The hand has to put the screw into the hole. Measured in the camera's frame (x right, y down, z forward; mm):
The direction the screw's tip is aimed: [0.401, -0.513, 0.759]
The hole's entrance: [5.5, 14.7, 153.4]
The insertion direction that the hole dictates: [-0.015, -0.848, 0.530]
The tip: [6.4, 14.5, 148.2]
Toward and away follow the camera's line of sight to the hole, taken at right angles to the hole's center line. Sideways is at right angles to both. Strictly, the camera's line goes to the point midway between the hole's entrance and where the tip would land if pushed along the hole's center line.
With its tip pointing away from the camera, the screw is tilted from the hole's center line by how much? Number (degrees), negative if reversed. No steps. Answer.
25
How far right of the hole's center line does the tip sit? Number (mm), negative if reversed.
1
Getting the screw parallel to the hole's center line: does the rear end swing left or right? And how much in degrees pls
right, 23°
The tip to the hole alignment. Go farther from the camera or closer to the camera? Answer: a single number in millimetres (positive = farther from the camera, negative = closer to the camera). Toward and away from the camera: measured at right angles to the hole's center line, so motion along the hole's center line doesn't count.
4
